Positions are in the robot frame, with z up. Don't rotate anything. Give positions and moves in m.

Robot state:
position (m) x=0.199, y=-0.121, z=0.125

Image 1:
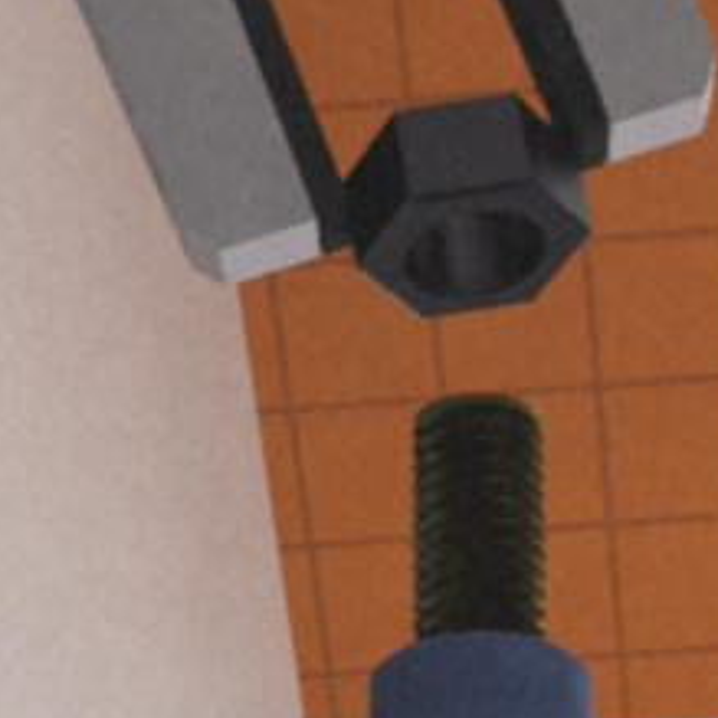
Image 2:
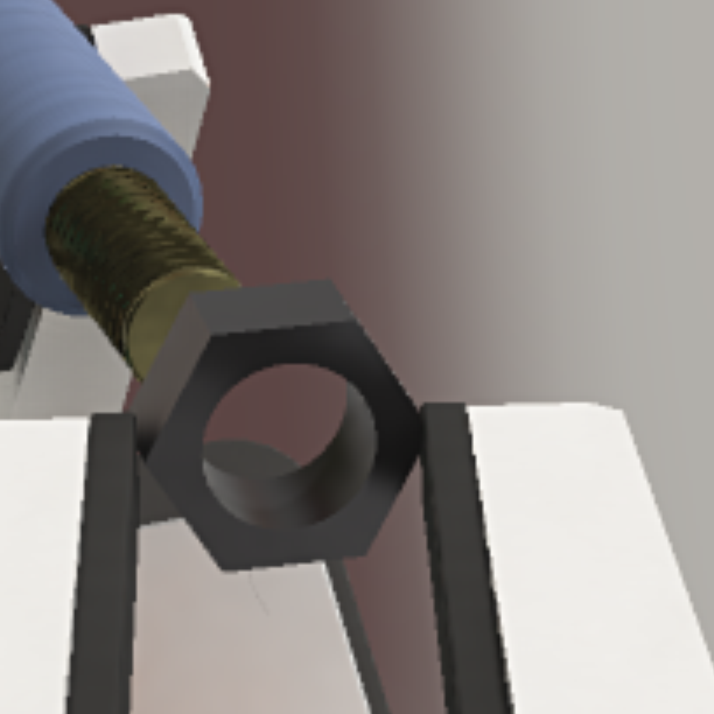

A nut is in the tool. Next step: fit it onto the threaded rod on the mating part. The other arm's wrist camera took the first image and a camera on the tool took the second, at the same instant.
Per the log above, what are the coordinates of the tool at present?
x=0.199, y=-0.121, z=0.125
